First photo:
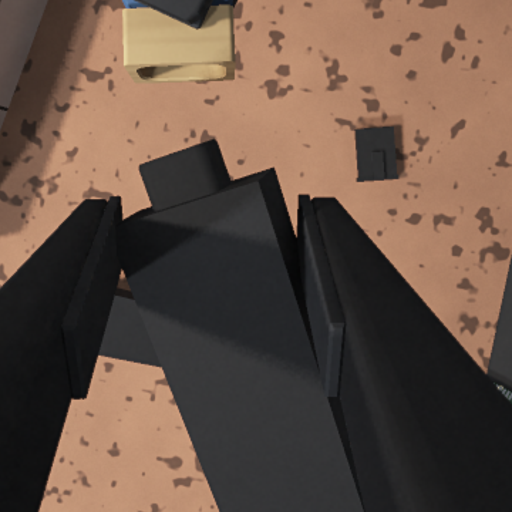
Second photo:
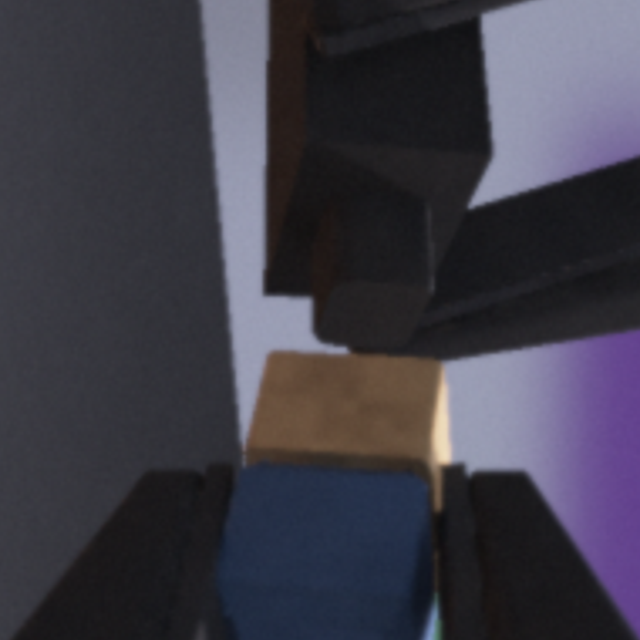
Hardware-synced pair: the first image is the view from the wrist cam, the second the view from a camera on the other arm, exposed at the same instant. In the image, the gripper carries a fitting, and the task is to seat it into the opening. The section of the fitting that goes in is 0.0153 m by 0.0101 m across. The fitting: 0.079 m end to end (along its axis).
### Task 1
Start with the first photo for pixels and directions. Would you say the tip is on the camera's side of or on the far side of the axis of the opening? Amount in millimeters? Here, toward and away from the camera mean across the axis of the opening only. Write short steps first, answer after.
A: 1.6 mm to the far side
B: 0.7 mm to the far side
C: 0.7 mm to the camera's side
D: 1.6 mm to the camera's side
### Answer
The first photo: tip at (177, 151), opening at (182, 73)
The second photo: tip at (371, 316), opening at (363, 429)
Let g be the gap along the axis, d the offset away from the first photo's camera, and s the offset to the right in the first photo
s ≈ -1.5 mm
In the first photo it looks 15.1 mm out along the axis: 0.97 g + 0.24 d = 15.1
In the second photo it looks -1.2 mm across the axis (right is positive): -0.97 d - 0.26 s = -1.2
Solving: g = 15.2 mm, d = 1.6 mm
So: A
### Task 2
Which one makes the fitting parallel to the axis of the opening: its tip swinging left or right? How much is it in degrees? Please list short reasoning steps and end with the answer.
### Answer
Tip at (177, 151)
50 mm back along its center line: (259, 385)
If it were straight, that would be at (184, 412)
The difference has a component of 77.2 px right
At about 5.08 px/mm, that's 77.2 / 5.08 = 15.2 mm
Its tail end leans asin(15.2 / 50) = 18° that way, so its tip points left
So: Right, 18°
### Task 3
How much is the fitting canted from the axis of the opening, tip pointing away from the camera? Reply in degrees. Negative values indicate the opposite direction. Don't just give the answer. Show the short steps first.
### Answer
If it were straight, the fitting would be seen about 83° from end-on
It's seen about 90° from end-on
Its tail end leans 90 - 83 = 7° away from the camera, so its tip points towards the camera
So: -7
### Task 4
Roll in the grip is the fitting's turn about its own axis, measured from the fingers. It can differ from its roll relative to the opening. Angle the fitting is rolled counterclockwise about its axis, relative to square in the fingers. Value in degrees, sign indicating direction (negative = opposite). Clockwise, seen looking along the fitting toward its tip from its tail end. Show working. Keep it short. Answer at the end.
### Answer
Across its tip, its midline runs from (144, 162) to (210, 139)
Square in the fingers, that would run from (142, 163) to (212, 139)
So it's rolled about 15° counterclockwise
So: 15
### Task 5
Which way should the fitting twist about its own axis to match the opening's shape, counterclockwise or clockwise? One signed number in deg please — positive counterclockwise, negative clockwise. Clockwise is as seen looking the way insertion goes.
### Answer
-16
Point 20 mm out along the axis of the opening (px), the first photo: (185, 175)
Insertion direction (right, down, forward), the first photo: [-0.03, -1.00, 0.06]
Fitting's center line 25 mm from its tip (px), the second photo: (364, 99)
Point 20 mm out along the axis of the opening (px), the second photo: (392, 270)
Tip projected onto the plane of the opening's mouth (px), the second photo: (348, 438)
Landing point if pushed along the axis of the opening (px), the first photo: (174, 75)
